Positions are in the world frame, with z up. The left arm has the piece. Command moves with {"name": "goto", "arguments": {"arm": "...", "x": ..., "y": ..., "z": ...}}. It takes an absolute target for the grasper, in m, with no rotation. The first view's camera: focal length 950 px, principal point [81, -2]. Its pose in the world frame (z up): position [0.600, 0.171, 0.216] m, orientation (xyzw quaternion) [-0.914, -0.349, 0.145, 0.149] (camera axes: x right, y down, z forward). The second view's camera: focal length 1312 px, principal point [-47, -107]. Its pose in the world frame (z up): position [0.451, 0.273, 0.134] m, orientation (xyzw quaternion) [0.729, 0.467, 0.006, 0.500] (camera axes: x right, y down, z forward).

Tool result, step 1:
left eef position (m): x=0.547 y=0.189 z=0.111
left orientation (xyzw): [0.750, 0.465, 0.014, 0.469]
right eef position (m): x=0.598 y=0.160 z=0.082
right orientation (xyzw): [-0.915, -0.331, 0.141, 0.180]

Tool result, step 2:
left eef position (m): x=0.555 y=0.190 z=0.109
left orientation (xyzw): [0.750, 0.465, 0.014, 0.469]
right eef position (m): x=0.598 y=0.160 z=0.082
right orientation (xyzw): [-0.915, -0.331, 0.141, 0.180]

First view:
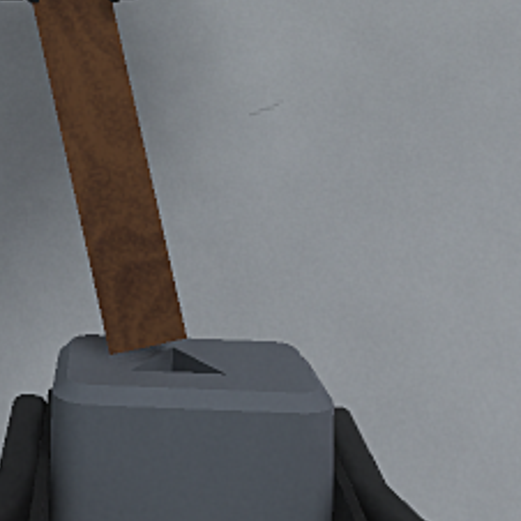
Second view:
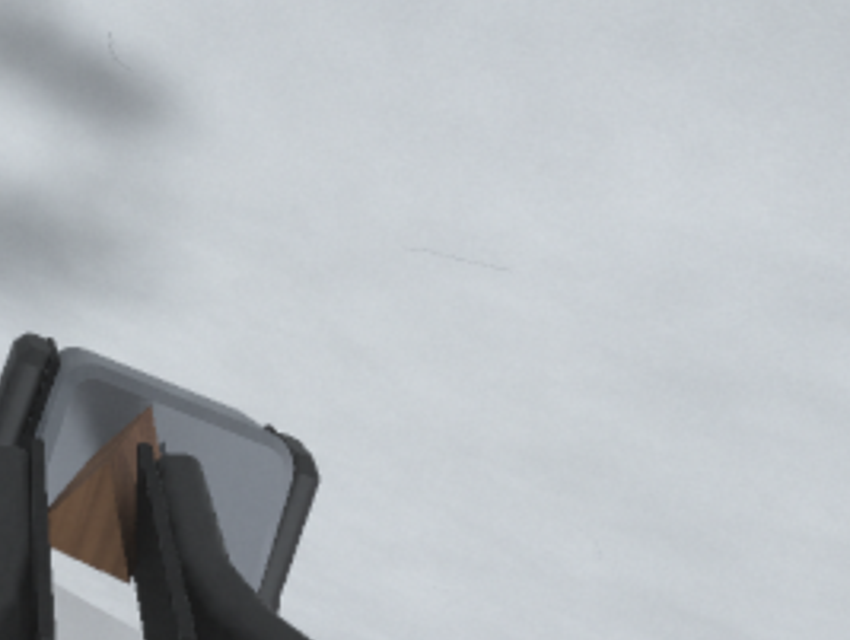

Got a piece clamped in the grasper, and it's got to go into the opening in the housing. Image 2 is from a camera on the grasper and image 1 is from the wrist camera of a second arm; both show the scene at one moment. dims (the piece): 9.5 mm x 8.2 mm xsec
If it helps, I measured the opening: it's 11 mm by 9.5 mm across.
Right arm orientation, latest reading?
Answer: [-0.915, -0.331, 0.141, 0.180]
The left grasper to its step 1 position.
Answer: {"name": "goto", "arguments": {"arm": "left", "x": 0.547, "y": 0.189, "z": 0.111}}
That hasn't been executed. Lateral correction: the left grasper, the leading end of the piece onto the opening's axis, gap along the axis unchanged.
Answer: {"name": "goto", "arguments": {"arm": "left", "x": 0.559, "y": 0.191, "z": 0.113}}
